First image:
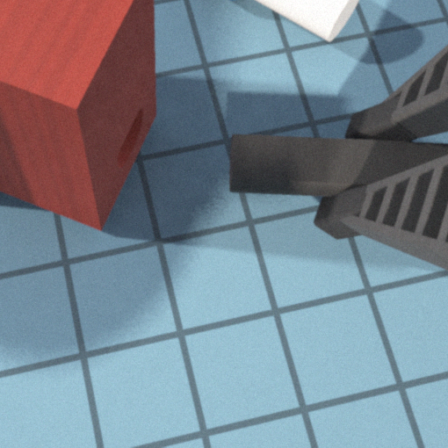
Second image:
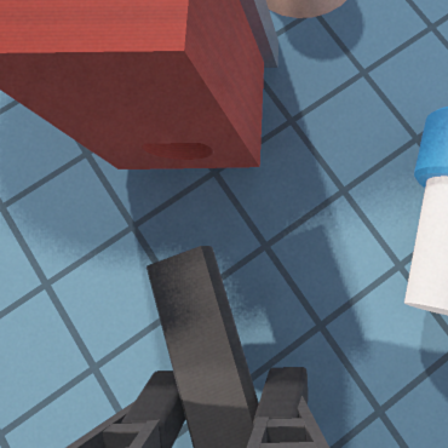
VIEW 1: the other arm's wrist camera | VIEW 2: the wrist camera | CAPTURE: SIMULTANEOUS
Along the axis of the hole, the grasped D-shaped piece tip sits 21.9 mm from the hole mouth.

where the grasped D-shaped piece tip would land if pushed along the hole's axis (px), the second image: (188, 148)
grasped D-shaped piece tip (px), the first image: (231, 163)
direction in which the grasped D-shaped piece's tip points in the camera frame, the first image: [-1.00, -0.04, 0.02]
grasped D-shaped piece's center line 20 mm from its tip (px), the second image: (209, 362)
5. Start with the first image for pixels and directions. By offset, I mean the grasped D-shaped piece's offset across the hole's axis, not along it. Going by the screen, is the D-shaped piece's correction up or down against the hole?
The correction is down on the screen.
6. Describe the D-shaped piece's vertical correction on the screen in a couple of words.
Move it down
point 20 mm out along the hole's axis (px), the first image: (218, 171)
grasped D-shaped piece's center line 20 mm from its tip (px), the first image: (327, 167)
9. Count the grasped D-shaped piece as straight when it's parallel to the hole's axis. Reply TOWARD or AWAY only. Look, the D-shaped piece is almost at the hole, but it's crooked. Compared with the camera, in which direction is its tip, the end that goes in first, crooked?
TOWARD
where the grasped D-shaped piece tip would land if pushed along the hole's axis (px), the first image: (134, 127)
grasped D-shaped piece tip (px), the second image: (180, 258)
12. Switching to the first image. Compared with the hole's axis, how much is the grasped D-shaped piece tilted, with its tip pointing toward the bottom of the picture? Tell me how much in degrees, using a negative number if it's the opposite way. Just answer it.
18
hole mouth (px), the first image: (130, 138)
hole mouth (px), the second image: (178, 149)
